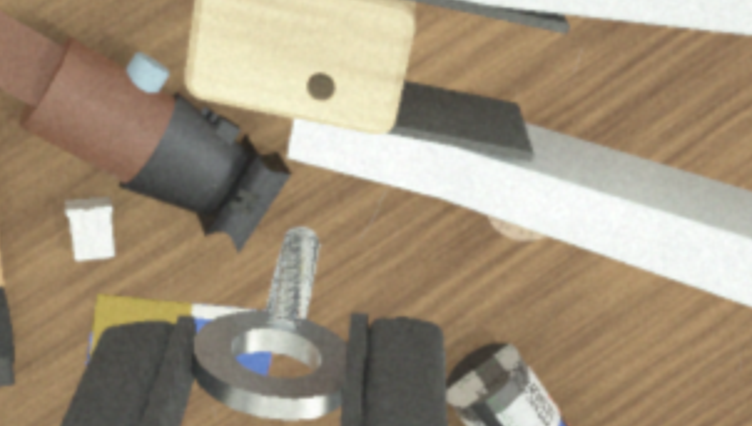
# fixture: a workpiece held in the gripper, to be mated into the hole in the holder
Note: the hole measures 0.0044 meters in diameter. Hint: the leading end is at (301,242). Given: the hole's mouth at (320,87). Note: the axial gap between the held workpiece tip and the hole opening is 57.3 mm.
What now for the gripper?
Move the workpiece 0.14 cm left and 0.26 cm away from the camera. Then slide it straight in.

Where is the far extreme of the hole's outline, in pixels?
(318,100)

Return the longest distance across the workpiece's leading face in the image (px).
36 px

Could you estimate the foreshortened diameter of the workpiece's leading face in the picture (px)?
32 px

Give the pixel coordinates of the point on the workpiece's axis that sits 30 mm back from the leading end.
(268,390)

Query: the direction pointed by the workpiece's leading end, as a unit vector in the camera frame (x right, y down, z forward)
[-0.03, -0.47, 0.88]

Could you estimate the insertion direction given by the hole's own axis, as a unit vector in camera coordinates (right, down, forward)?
[-0.04, -0.49, 0.87]

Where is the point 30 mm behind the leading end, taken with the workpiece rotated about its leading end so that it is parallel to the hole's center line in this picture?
(273,394)

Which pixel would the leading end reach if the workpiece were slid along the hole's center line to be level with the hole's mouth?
(333,73)

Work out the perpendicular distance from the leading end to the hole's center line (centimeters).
0.30 cm
